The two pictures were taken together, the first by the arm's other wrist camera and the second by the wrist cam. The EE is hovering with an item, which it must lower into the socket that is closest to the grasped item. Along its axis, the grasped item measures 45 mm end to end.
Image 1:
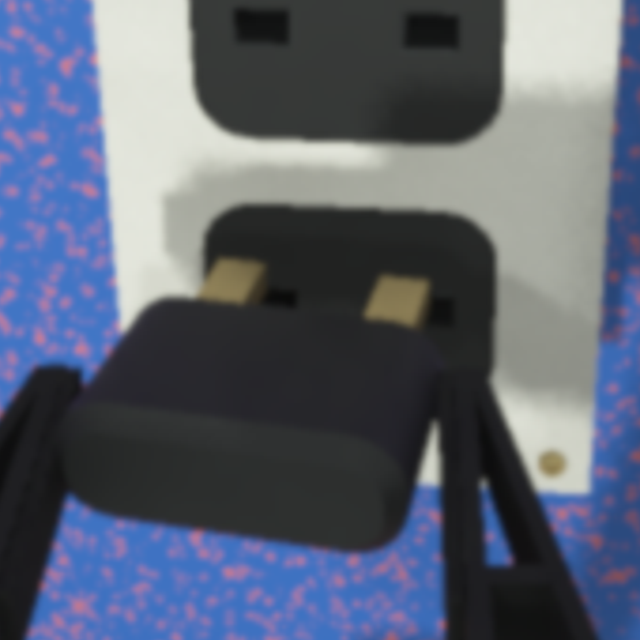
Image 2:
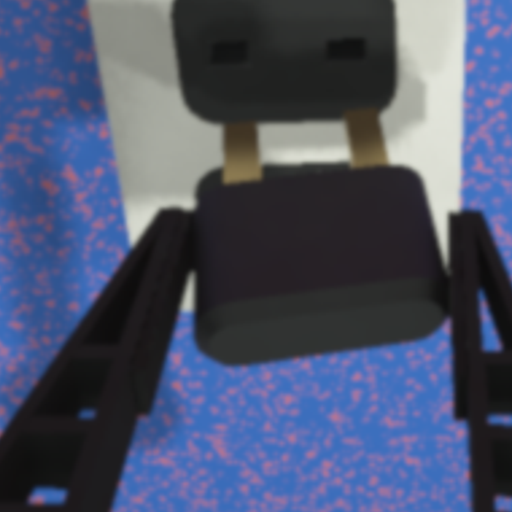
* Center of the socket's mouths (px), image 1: [349, 308]
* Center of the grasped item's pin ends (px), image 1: [323, 281]
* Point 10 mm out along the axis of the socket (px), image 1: [341, 352]
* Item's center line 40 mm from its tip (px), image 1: [235, 460]
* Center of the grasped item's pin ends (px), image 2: [300, 122]
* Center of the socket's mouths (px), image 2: [286, 52]
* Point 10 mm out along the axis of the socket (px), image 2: [283, 84]
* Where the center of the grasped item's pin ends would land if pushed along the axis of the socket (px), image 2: [302, 95]
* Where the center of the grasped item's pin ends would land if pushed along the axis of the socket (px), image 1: [330, 247]
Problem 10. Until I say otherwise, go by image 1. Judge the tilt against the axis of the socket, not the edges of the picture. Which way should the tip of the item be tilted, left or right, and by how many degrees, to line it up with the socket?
Left, 8 degrees
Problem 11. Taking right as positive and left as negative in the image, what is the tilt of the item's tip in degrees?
8°
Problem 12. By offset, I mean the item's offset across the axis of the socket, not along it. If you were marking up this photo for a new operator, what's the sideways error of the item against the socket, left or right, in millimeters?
Left, 4.1 mm
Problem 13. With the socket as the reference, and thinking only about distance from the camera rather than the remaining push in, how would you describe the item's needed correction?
Further from the camera
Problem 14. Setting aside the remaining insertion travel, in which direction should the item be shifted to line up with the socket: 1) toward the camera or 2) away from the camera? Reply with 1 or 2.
2
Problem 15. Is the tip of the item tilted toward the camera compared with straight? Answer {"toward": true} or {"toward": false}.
{"toward": false}
